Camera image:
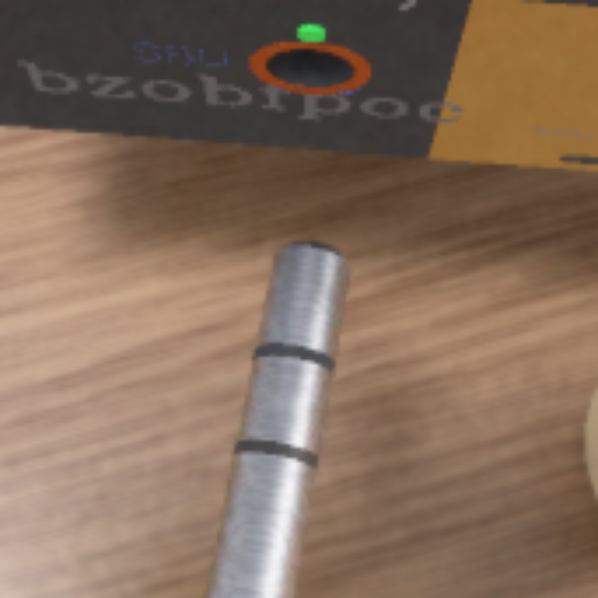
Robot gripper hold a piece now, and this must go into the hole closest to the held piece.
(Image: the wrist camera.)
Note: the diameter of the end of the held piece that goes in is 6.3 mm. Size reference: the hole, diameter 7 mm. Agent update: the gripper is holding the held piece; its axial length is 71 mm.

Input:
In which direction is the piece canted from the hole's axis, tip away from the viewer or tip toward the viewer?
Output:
away
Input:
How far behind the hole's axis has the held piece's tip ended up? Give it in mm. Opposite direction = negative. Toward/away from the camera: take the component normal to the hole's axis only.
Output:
9.2
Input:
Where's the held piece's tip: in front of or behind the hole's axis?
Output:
behind
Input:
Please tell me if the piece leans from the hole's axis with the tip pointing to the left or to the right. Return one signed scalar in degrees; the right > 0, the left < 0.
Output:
6.0
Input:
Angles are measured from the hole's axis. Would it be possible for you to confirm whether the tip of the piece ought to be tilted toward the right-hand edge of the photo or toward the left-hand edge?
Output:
It ought to be tilted toward the left-hand edge.
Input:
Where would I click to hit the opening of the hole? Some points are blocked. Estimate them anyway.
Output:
[310, 68]
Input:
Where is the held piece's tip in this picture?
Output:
[314, 251]
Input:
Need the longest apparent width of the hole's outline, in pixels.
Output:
90 px
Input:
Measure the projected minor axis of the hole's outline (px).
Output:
38 px
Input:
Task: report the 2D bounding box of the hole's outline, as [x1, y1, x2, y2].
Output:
[265, 48, 355, 87]
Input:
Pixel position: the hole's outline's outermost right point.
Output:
[355, 72]
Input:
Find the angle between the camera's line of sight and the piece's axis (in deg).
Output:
68.0°
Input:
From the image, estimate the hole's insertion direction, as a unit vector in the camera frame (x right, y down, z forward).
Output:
[0.05, -0.94, 0.35]
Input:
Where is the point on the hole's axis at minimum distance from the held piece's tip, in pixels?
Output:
[299, 213]
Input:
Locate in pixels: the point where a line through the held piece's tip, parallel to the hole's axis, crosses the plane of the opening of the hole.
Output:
[324, 117]
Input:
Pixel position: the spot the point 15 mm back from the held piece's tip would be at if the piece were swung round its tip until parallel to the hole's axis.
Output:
[300, 438]
